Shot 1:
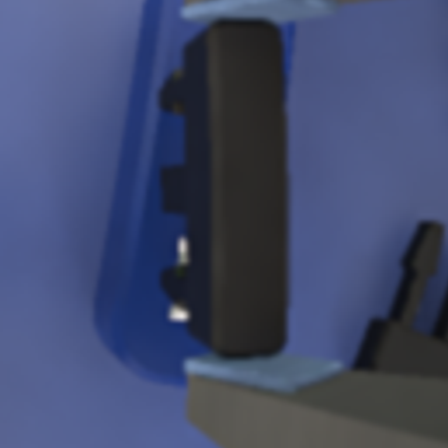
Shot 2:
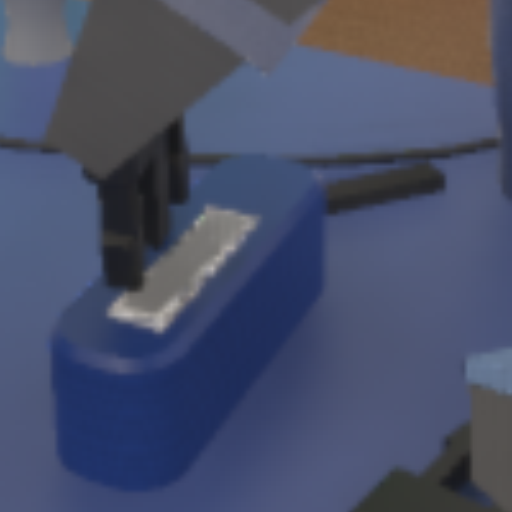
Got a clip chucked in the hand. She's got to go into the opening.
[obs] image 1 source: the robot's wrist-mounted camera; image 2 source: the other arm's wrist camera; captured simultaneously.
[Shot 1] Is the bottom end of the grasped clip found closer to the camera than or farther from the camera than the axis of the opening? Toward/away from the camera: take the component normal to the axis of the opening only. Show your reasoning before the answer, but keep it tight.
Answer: Shot 1: leading end at (179, 189), opening at (222, 201)
Shot 2: leading end at (149, 239), opening at (187, 260)
Let g be the gap along the axis, d the offset away from shot 1's camera, and s the offset downward in shot 1
s ≈ -3.2 mm
In shot 1 it looks -6.4 mm out along the axis: 0.29 g + 0.96 d + 0.04 s = -6.4
In shot 2 it looks 3.8 mm out along the axis: 0.86 g - 0.06 d - 0.51 s = 3.8
Solving: g = 2.0 mm, d = -7.1 mm
Answer: Closer
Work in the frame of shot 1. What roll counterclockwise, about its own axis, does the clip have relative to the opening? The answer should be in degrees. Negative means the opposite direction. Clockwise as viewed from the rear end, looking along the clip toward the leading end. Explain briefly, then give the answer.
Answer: Across its leading end, its midline runs from (177, 88) to (180, 290)
Matched to the opening, that would run from (196, 90) to (161, 289)
So it's rolled about 11° counterclockwise
Answer: +11
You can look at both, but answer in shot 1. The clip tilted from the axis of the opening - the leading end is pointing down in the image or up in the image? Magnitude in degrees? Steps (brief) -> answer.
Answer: Leading end at (179, 189)
30 mm back along its center line: (236, 188)
If it were straight, that would be at (237, 175)
The difference has a component of 13.0 px down in the image
At about 8.26 px/mm, that's 13.0 / 8.26 = 1.6 mm
Its rear end leans asin(1.6 / 30) = 3° that way, so its leading end points up in the image
Answer: 3 degrees up
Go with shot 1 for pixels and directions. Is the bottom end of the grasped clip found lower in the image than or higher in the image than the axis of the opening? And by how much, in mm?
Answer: 3.2 mm higher
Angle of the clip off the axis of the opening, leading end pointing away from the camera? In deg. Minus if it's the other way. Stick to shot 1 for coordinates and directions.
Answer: +1
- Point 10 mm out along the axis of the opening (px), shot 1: (241, 198)
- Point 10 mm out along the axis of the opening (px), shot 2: (185, 210)
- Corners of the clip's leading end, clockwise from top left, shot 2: (156, 191), (189, 195), (140, 292), (104, 287)
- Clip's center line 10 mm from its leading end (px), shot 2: (145, 191)
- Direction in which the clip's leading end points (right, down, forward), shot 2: [0.07, 0.93, 0.37]
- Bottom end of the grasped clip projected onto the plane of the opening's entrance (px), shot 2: (149, 248)
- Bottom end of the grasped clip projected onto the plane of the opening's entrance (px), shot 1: (176, 190)
